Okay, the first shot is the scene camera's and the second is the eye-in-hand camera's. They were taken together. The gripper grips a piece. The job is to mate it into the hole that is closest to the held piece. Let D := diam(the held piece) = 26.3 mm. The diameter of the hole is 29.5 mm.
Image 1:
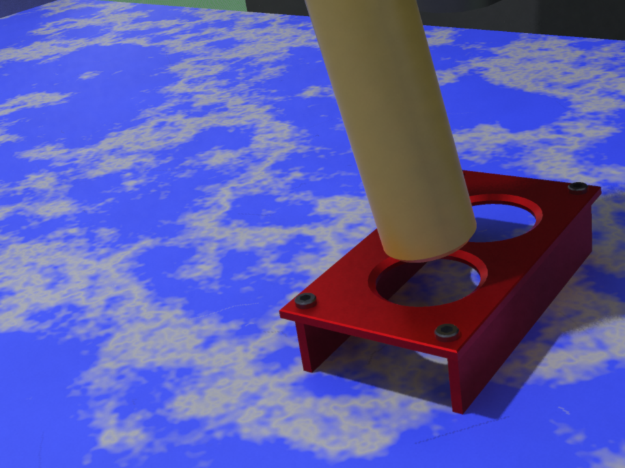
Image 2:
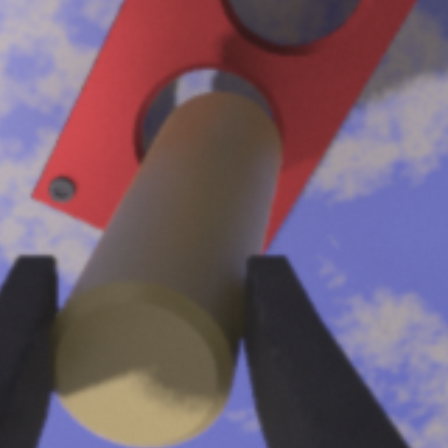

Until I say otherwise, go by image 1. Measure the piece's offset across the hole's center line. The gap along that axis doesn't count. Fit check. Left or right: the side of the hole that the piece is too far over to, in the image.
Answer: Right

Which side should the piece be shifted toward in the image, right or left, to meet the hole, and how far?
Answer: Left, 2.1 mm

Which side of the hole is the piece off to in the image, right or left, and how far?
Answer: Right, 2.1 mm

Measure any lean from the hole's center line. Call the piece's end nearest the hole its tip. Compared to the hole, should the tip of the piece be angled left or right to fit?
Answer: Left.

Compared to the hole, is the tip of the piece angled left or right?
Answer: Right.
